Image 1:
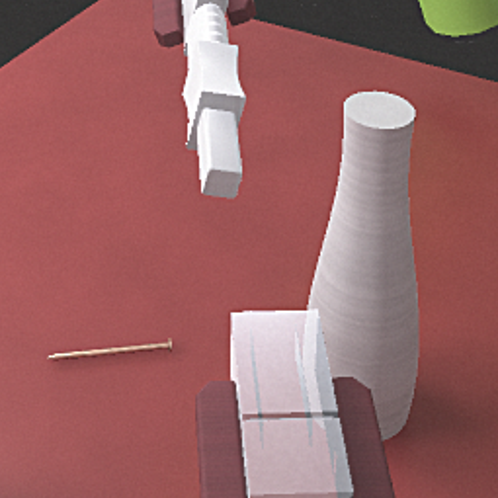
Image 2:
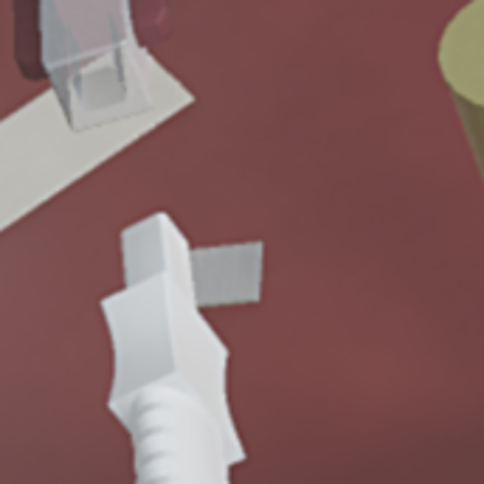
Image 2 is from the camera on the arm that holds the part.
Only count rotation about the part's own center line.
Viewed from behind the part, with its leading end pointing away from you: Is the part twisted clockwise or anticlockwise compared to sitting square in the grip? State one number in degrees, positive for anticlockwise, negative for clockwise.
31.8
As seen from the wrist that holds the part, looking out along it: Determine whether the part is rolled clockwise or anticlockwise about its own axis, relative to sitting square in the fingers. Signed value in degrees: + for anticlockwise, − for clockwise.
31.8
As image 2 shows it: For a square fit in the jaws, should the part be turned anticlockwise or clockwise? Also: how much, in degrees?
Clockwise, 31.8 deg
